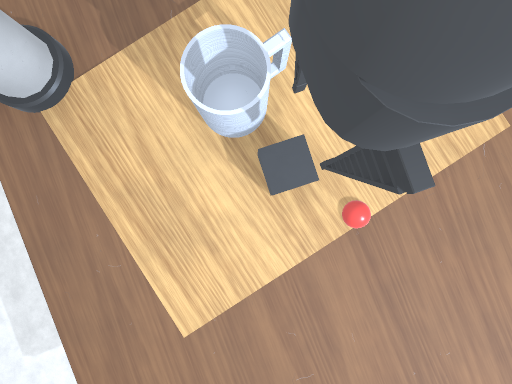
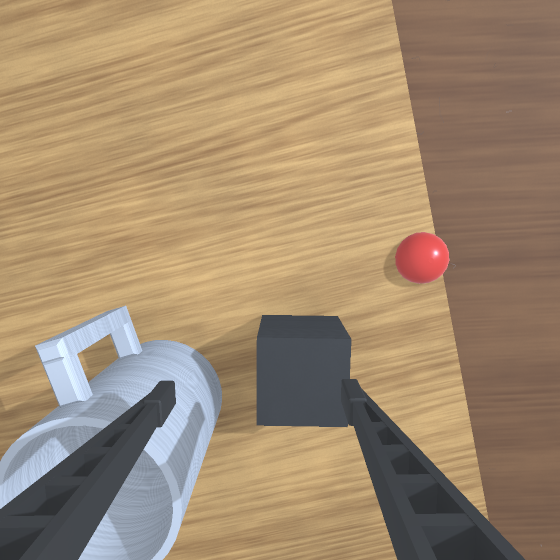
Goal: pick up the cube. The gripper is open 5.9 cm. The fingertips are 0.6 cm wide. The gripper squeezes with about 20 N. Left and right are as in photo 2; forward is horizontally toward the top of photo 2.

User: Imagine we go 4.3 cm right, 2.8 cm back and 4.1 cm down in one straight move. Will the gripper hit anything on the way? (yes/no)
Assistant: no
